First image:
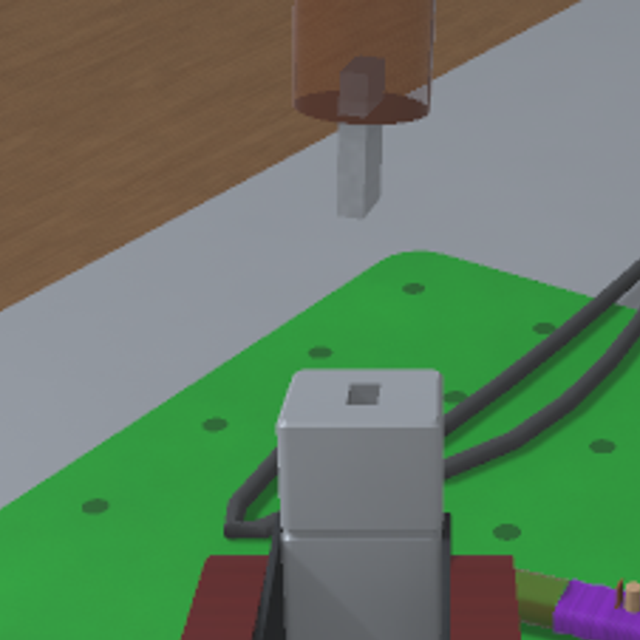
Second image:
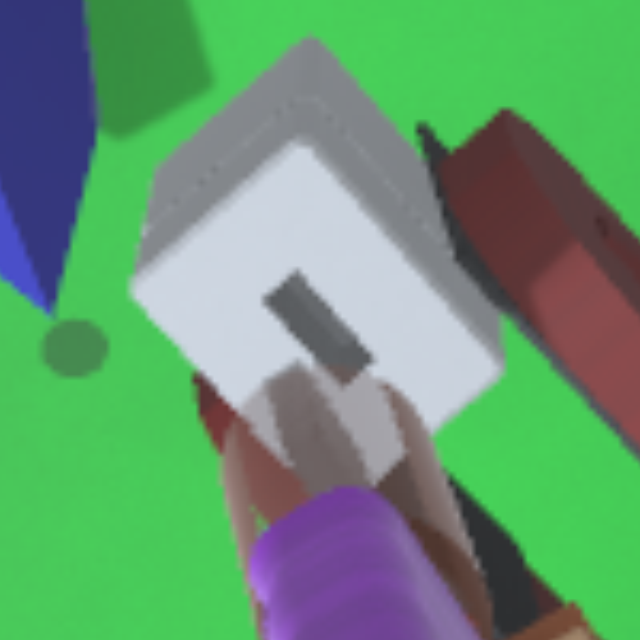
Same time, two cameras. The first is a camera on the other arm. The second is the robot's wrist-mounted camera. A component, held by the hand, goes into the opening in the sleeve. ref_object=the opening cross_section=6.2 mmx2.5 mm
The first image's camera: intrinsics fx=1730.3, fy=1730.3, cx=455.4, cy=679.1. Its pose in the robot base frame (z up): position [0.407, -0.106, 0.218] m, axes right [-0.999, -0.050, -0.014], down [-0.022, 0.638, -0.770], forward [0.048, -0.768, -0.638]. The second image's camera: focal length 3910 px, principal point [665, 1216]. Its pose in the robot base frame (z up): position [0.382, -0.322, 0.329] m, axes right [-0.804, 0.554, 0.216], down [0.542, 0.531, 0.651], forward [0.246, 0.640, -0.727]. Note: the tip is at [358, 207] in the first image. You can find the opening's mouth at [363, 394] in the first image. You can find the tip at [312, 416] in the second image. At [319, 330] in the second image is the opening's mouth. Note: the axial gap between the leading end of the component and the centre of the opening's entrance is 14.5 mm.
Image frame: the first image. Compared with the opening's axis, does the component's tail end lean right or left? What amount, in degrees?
Right, 3 deg

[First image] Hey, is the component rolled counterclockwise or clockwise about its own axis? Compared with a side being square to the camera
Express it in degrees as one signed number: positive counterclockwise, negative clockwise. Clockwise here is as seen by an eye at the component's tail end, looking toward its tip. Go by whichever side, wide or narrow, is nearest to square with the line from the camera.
-12

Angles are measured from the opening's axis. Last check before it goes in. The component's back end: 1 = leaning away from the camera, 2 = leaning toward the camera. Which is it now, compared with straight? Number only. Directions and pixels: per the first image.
2

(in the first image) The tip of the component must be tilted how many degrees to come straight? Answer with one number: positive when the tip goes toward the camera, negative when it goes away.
+7°

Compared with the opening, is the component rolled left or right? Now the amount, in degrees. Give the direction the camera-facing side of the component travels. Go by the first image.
Left, 10 deg

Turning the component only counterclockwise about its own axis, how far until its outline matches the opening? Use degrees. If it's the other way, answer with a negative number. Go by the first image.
10
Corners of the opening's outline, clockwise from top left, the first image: [350, 384], [380, 384], [377, 404], [345, 404]
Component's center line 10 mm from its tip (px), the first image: [362, 71]
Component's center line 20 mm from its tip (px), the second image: [361, 576]
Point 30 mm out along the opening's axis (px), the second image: [308, 522]
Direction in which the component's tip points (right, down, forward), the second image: [-0.18, -0.53, 0.83]
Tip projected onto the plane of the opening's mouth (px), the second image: [317, 330]
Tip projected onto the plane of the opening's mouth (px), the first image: [362, 394]

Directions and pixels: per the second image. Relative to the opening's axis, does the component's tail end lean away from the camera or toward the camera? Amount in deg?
Away, 2 deg

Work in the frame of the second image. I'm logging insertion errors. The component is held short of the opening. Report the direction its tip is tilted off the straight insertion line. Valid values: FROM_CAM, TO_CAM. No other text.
TO_CAM
